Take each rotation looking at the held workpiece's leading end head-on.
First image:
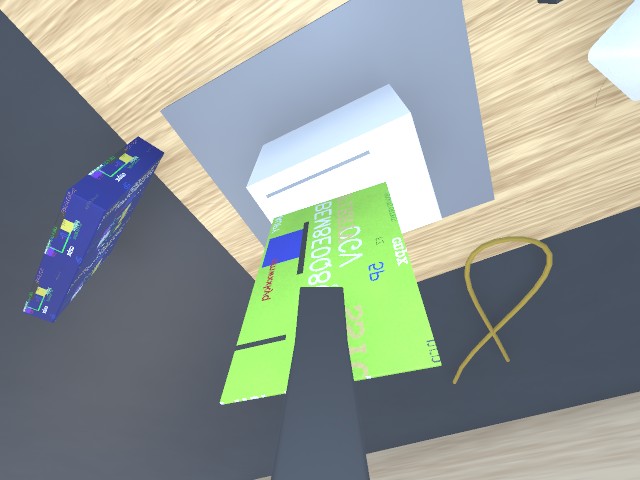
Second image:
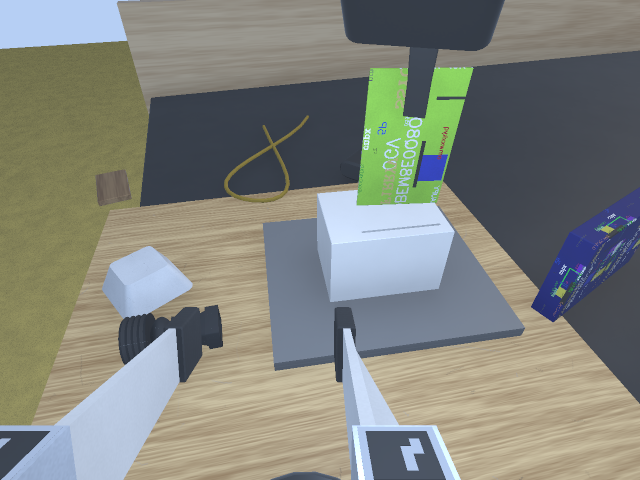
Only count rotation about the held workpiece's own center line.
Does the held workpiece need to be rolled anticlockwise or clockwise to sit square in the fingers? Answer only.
Anticlockwise
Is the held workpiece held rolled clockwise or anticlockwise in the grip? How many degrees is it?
21° clockwise
